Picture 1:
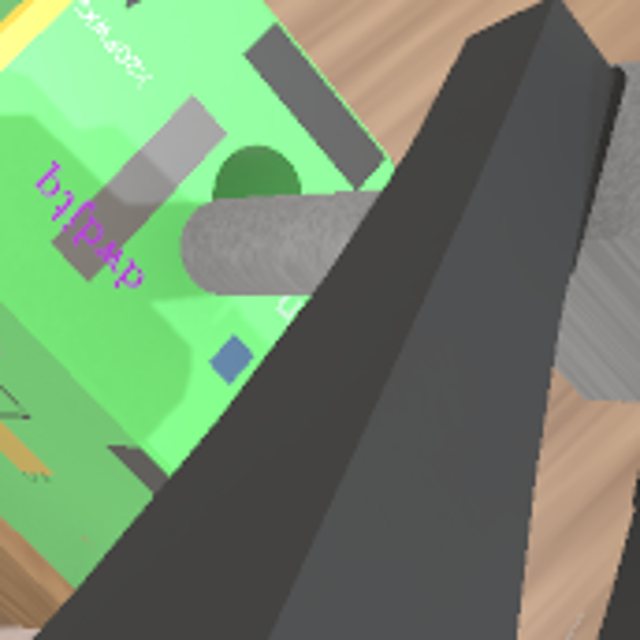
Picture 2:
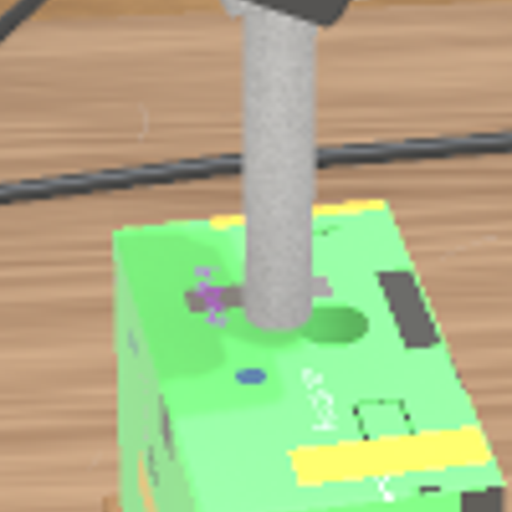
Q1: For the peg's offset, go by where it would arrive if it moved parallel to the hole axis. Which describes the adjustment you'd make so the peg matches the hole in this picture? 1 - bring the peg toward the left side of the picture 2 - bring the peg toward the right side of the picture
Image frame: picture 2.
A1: 2
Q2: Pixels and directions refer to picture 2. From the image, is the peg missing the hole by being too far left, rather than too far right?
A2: Yes
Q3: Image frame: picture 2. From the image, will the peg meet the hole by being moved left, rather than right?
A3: No
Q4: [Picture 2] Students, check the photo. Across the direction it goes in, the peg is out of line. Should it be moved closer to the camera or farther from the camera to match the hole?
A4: Farther
